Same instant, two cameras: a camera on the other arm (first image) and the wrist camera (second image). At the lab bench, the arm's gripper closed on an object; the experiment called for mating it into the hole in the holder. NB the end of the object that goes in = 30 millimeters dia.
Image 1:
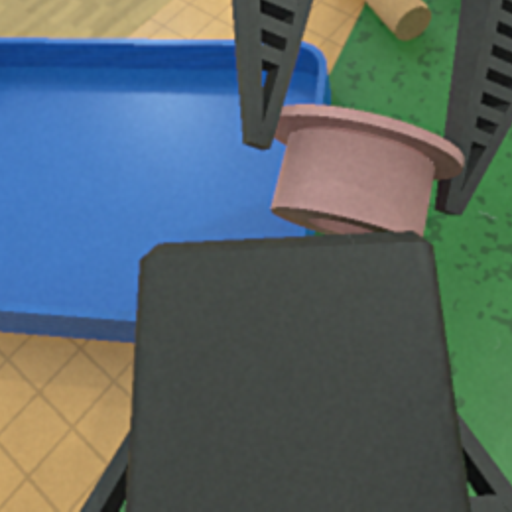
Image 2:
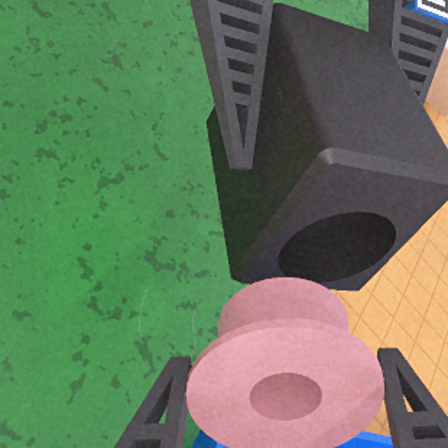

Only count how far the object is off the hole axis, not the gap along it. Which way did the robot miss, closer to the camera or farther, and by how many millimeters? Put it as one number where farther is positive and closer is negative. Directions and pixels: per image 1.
+13.2 mm
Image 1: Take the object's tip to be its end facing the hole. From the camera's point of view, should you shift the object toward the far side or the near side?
The near side
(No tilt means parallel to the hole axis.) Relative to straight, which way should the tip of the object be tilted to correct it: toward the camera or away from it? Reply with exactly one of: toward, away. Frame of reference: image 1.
toward
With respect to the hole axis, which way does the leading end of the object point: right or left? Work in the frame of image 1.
Left
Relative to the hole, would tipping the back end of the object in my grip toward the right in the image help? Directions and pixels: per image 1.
No
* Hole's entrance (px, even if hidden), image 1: (285, 285)
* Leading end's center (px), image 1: (344, 228)
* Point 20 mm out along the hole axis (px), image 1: (280, 175)
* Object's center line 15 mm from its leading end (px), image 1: (360, 155)
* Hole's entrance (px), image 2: (337, 249)
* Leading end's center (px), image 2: (283, 325)
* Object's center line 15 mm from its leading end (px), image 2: (285, 383)
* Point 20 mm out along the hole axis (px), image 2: (362, 326)
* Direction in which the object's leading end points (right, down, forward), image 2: [-0.04, -0.45, 0.89]
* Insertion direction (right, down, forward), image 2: [-0.22, -0.67, 0.71]
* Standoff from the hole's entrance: 0.0133 m
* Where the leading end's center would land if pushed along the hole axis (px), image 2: (272, 274)
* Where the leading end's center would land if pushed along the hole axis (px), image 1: (350, 299)
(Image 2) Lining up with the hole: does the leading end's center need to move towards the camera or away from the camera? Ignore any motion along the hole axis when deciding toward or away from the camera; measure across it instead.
Towards
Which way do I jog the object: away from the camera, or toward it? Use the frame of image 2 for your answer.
toward
